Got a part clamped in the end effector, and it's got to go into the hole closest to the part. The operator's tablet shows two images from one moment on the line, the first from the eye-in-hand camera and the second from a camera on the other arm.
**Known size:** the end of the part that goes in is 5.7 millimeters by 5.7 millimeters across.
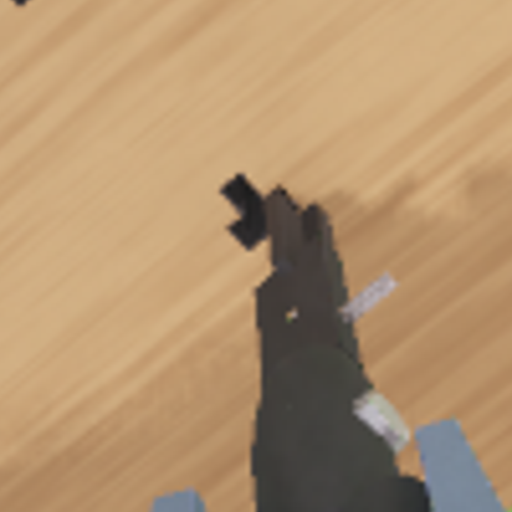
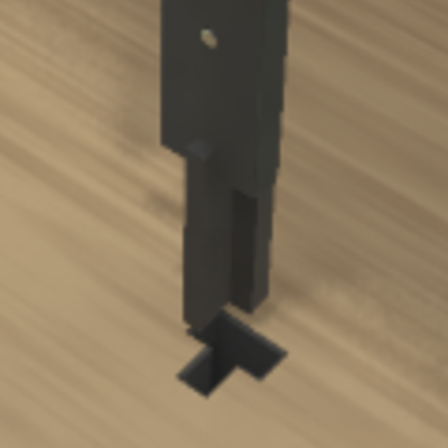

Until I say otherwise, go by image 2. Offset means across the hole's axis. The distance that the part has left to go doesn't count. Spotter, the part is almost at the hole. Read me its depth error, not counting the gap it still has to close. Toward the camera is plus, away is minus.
-4 mm
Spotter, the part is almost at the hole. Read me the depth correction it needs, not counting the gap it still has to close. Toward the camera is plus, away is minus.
+4 mm
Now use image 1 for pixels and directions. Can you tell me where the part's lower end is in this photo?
(288, 212)
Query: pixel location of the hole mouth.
(252, 206)
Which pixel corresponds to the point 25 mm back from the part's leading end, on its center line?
(302, 309)
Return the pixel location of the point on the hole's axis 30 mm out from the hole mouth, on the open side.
(261, 323)
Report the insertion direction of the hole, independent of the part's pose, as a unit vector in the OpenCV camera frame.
[-0.06, -0.51, 0.86]
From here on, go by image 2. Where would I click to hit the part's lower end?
(214, 304)
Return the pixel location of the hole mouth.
(221, 357)
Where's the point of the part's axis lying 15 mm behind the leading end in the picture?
(218, 169)
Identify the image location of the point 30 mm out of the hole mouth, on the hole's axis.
(233, 72)
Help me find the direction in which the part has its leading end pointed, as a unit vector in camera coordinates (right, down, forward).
[0.00, 0.69, 0.73]
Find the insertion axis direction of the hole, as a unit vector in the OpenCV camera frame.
[0.00, 0.69, 0.73]
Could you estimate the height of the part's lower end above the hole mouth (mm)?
2 mm
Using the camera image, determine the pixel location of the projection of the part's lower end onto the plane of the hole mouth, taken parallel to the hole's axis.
(213, 319)
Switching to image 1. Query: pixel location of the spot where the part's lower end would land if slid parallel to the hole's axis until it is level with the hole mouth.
(288, 206)
